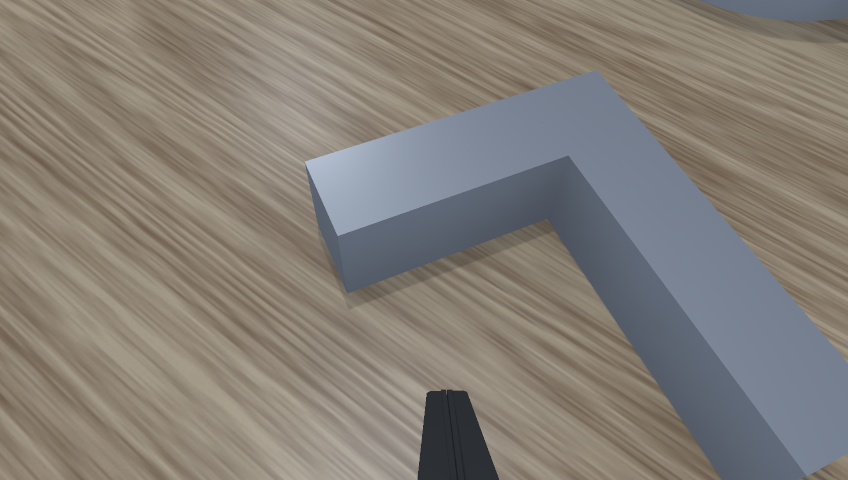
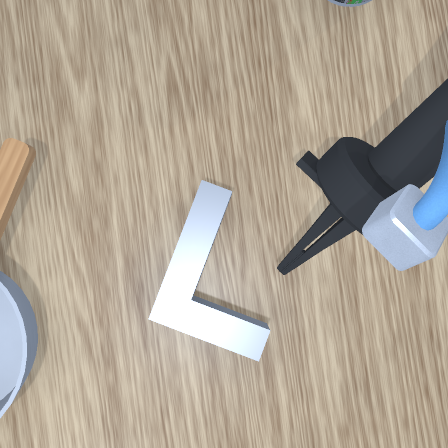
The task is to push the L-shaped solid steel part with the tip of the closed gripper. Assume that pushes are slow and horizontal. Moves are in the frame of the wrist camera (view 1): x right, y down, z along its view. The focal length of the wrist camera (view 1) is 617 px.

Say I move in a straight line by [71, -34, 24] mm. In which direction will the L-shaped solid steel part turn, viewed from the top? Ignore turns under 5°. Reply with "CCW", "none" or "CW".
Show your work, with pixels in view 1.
The push goes from [446, 398] to [709, 248].
In view 1, it goes mostly right.
The center of mass is at [575, 236]. Projected to the push's height, it's at [583, 215].
The push's line passes below the center of mass.
Pushing right, below the center of mass, turns it counterclockwise.
Answer: CCW

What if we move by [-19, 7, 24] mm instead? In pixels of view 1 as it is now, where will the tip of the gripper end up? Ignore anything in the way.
[370, 403]

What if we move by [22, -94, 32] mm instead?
[522, 30]
